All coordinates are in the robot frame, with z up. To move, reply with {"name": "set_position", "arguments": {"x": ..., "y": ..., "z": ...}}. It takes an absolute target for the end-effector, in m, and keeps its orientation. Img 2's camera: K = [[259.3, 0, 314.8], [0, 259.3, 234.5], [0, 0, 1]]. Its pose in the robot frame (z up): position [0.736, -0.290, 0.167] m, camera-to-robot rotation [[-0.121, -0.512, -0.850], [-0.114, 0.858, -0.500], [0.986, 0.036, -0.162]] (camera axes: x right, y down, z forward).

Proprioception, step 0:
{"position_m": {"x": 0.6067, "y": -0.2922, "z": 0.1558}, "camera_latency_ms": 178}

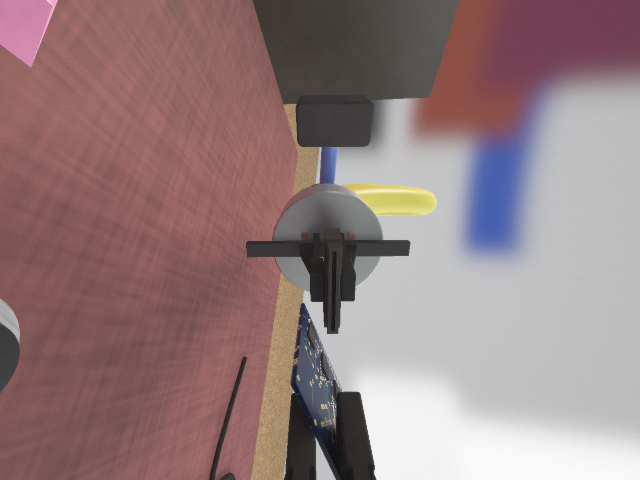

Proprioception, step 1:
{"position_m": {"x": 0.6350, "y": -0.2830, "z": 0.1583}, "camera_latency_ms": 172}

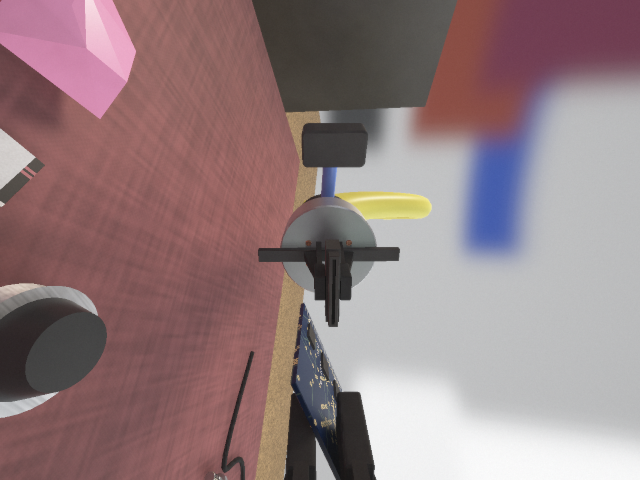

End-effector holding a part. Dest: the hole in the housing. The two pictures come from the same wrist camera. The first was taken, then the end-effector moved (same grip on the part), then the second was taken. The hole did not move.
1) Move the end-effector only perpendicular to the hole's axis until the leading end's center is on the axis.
{"name": "set_position", "arguments": {"x": 0.6336, "y": -0.2837, "z": 0.1667}}
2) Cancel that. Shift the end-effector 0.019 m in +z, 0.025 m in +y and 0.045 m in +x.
{"name": "set_position", "arguments": {"x": 0.6800, "y": -0.2580, "z": 0.1773}}
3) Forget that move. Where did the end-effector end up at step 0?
{"x": 0.6067, "y": -0.2922, "z": 0.1558}
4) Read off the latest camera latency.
172 ms
